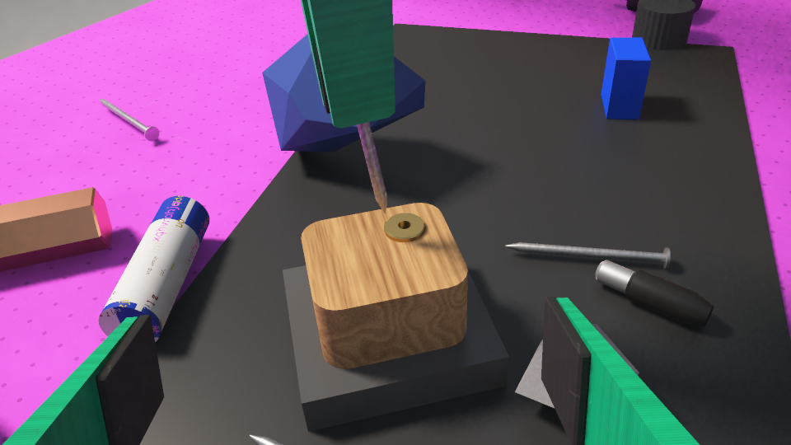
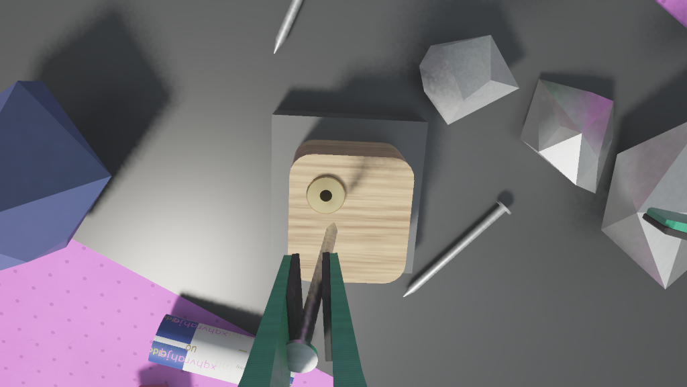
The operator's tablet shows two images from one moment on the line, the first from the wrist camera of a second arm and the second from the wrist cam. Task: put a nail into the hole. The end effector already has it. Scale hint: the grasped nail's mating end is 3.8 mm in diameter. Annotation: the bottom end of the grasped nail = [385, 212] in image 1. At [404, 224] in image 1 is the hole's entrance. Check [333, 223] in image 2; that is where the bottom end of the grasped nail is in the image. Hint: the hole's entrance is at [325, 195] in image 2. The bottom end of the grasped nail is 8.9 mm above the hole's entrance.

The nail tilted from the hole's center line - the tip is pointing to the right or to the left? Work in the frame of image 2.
right

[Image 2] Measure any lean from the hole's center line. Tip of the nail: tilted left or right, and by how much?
Right by 8°

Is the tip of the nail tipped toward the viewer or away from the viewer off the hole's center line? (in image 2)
toward

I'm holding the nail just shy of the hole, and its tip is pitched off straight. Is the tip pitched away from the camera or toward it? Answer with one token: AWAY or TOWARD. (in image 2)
TOWARD

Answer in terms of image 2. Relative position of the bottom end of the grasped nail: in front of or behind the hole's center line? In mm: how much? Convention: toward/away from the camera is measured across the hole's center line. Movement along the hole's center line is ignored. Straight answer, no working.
behind, 6.9 mm

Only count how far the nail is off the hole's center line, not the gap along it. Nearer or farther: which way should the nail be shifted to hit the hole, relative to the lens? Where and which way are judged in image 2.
Nearer

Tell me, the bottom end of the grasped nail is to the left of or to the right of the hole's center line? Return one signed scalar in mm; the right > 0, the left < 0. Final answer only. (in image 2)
+2.4

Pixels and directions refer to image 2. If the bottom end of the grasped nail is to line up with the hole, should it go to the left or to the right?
left
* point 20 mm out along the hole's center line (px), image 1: [401, 175]
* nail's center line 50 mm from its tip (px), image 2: [308, 318]
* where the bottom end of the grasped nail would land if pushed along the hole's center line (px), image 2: [333, 214]
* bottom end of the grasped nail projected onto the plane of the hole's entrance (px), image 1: [386, 234]
